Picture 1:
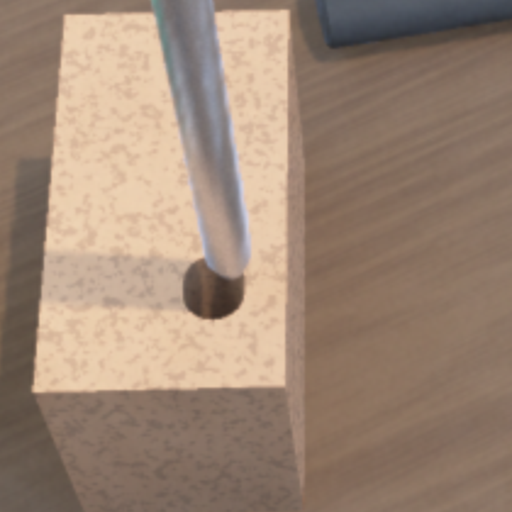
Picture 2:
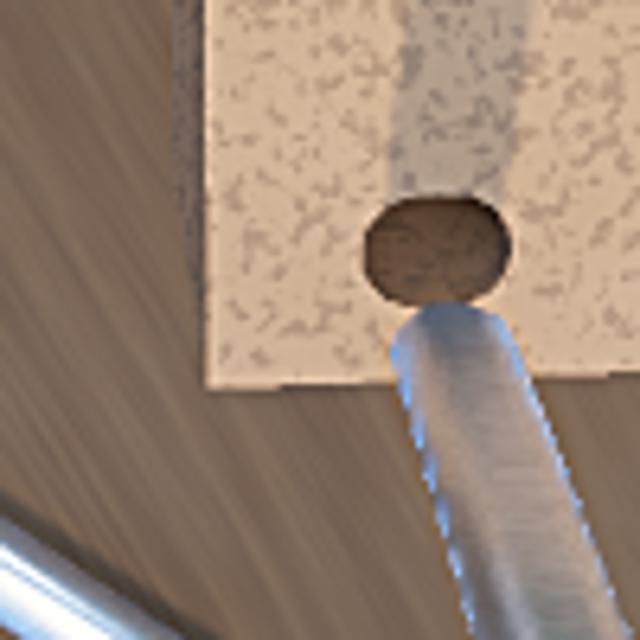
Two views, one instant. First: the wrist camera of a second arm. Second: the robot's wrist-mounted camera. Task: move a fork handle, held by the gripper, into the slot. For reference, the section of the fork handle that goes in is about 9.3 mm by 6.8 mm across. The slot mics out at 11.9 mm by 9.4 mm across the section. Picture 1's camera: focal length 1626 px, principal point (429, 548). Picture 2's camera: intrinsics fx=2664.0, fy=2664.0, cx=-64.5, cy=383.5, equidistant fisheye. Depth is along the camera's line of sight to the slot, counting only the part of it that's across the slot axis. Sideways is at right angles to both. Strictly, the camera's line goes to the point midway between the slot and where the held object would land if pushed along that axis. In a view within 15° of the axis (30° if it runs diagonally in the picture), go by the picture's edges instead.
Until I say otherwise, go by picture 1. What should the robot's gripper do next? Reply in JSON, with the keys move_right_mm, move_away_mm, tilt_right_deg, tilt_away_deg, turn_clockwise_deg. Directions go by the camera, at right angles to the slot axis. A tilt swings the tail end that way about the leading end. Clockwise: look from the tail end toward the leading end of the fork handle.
{"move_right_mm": -3.2, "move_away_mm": 0.9, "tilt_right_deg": 0, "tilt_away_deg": 0, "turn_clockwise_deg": 0}
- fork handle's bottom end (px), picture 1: (231, 263)
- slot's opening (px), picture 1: (213, 287)
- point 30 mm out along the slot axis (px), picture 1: (187, 162)
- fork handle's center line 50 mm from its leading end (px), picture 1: (186, 24)
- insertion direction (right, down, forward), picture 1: [0.00, 0.42, 0.91]
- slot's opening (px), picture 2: (436, 251)
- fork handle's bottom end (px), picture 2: (444, 327)
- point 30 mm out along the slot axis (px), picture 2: (503, 432)
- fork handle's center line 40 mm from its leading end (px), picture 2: (539, 602)
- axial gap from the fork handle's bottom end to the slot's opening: 0.0065 m
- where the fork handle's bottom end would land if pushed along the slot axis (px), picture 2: (431, 291)
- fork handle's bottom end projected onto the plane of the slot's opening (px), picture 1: (235, 288)
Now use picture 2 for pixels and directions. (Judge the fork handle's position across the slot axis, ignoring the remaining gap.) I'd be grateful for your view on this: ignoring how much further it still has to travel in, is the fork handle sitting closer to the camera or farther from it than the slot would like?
farther
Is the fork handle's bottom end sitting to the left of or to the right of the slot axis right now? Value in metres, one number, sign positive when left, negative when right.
0.0014
